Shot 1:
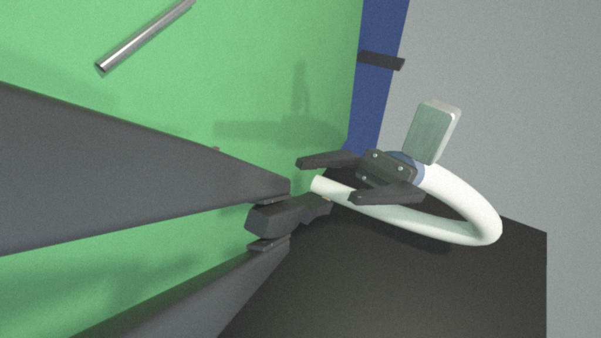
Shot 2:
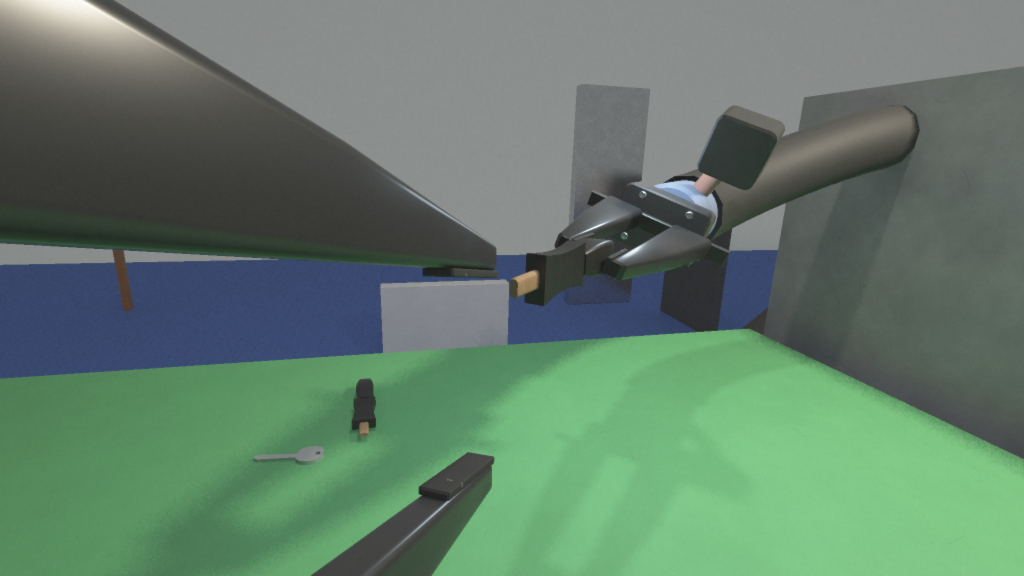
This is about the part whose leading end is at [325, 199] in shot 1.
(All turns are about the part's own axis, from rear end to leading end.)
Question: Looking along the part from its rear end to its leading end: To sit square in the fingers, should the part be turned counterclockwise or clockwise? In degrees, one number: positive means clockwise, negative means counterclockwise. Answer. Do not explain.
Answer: -19

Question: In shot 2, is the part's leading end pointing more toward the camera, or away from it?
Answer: toward

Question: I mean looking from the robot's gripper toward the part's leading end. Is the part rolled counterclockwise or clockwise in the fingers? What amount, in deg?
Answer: clockwise, 19°
